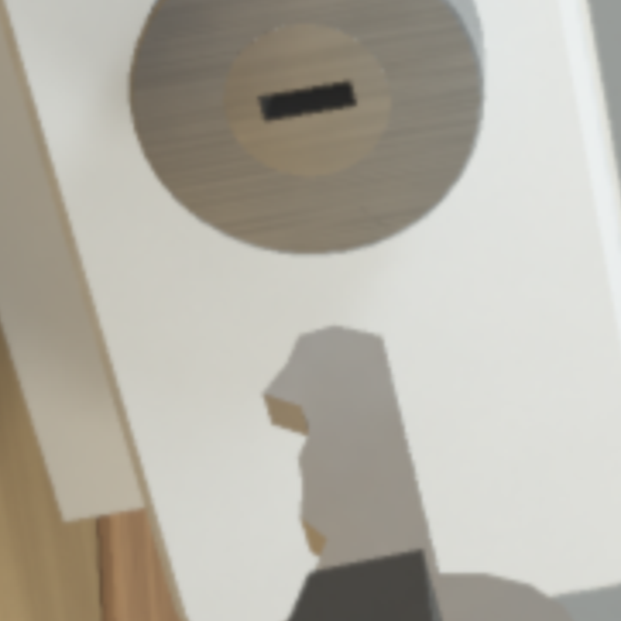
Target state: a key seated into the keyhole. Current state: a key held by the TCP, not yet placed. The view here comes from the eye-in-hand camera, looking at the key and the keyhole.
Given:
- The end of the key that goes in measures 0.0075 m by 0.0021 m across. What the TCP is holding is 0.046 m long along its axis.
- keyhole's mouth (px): (307, 101)
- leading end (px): (320, 344)
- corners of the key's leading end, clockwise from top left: (298, 335), (334, 324), (343, 354), (307, 365)
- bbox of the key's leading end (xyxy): [298, 324, 343, 365]
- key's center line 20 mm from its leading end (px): (352, 529)
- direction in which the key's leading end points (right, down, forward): [-0.22, -0.28, 0.93]
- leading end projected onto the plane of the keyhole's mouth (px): (361, 85)
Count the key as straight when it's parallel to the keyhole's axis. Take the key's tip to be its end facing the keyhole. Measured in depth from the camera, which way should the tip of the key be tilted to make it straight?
Toward the camera
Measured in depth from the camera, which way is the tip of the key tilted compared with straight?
Away from the camera
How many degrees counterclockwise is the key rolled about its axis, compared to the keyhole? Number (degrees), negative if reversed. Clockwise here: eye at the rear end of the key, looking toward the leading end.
2
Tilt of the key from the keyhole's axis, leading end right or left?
left
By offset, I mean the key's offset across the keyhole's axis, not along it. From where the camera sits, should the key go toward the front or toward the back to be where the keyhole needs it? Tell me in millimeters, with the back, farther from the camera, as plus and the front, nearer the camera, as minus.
+2.2 mm
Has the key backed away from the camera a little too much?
No
